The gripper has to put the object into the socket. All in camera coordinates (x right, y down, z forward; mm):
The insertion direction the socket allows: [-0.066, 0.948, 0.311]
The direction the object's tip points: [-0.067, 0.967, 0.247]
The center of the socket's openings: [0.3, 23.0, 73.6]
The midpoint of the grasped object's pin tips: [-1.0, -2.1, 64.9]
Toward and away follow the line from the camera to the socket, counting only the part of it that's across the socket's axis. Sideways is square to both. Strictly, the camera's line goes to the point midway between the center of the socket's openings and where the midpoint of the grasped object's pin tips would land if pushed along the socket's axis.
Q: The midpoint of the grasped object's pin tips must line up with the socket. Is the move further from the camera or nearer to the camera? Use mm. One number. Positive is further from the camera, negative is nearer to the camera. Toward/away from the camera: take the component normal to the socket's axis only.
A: 0.6
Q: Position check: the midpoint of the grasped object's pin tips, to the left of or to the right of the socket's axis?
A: Left
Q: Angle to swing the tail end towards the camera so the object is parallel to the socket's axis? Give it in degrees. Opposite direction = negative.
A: 4
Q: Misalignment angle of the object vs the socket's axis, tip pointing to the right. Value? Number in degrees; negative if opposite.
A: 0
